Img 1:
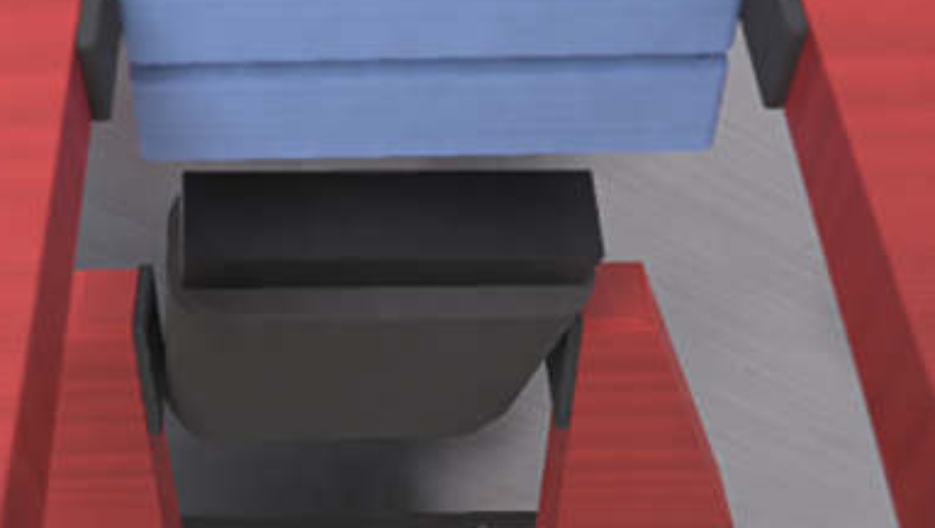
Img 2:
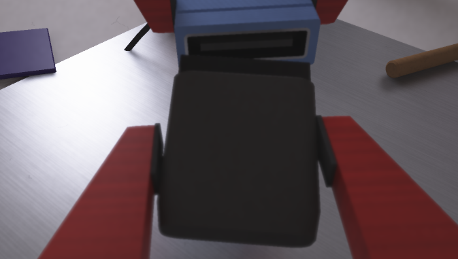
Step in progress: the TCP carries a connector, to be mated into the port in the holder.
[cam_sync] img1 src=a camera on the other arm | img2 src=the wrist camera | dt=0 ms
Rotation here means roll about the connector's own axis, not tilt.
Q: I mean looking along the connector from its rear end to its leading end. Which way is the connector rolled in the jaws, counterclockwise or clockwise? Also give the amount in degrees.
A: 2.1° clockwise
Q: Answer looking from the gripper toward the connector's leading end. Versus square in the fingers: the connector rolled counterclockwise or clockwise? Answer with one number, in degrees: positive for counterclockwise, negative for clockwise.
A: -2.1
